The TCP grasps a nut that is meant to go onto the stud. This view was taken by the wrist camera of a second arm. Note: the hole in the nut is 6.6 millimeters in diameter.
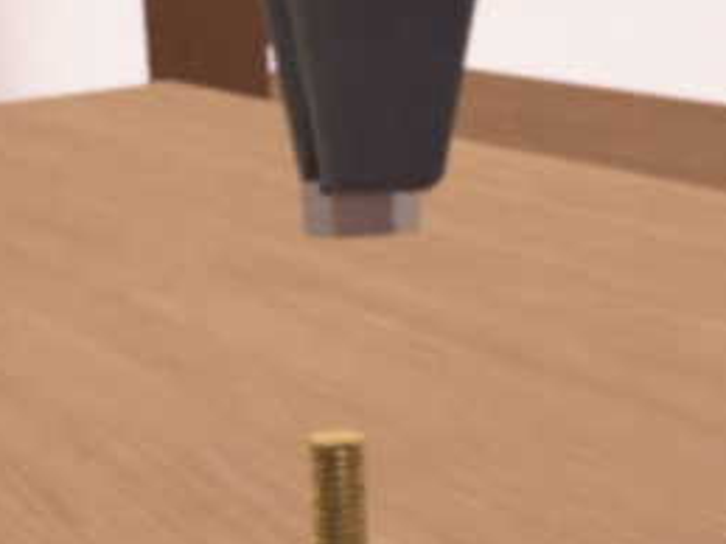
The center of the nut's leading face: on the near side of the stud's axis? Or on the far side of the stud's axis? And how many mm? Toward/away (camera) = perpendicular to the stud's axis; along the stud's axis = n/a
far side, 1.0 mm
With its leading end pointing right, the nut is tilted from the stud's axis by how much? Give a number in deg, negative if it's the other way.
1
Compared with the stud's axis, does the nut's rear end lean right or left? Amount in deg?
left, 1°
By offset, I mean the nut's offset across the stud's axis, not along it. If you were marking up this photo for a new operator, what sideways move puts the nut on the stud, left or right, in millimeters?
Left, 3.2 mm
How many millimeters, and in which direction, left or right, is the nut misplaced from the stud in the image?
3.2 mm, right
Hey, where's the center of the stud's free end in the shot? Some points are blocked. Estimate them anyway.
[336, 436]
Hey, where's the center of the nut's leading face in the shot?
[362, 234]
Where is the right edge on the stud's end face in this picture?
[365, 435]
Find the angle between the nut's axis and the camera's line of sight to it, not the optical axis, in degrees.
87°
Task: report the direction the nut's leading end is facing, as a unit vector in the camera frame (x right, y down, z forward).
[0.06, 0.96, 0.28]
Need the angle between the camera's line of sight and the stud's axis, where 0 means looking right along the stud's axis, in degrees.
79°
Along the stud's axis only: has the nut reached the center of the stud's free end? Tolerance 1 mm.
no
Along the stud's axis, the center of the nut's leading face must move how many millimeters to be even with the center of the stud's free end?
19.2 mm
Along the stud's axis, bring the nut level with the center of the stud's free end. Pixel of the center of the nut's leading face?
[368, 433]
